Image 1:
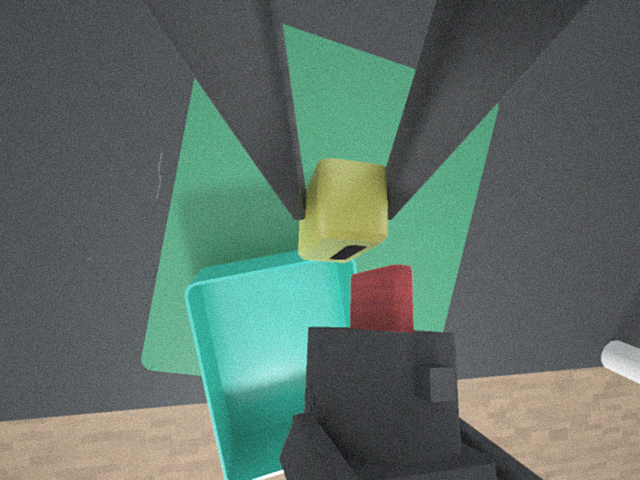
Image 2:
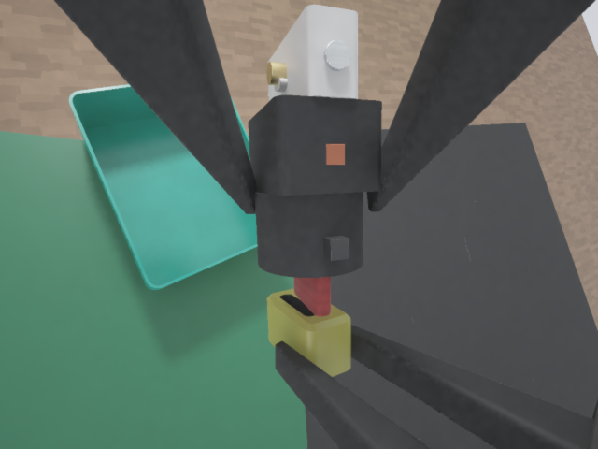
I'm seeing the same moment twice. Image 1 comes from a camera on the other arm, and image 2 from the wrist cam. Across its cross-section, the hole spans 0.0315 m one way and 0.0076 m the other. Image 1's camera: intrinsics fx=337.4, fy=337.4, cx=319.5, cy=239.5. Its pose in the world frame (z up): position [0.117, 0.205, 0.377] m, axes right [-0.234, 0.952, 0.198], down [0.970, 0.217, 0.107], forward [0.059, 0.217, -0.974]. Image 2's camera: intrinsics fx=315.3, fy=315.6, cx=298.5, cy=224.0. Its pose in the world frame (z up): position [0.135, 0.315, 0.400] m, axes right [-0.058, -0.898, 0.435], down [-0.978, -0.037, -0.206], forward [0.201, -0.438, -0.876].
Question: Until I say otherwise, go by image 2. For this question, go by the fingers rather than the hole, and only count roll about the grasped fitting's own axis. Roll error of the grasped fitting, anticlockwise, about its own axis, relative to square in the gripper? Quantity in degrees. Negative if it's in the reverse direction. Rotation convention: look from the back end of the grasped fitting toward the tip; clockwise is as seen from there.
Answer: 19
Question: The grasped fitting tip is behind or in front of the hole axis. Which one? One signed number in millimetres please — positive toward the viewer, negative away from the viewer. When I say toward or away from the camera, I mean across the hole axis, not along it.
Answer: 21.0
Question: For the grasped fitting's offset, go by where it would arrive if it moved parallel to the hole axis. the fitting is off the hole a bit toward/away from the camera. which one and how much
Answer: toward, 21.0 mm
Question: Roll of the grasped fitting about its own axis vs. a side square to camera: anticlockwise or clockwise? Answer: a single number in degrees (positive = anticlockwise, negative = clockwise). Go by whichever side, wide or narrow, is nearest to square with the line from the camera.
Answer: 21
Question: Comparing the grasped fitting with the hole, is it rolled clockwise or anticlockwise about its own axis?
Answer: clockwise
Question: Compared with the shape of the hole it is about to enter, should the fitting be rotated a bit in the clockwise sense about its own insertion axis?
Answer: No
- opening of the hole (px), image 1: (346, 253)
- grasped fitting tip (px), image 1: (378, 270)
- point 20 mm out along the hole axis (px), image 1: (345, 305)
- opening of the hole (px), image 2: (297, 304)
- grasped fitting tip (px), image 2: (311, 302)
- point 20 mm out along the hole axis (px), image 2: (296, 265)
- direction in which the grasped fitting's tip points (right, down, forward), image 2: [0.03, 0.99, 0.15]
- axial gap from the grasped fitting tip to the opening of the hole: 9.3 mm
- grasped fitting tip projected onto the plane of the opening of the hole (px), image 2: (311, 323)
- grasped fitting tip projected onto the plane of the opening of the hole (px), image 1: (378, 242)
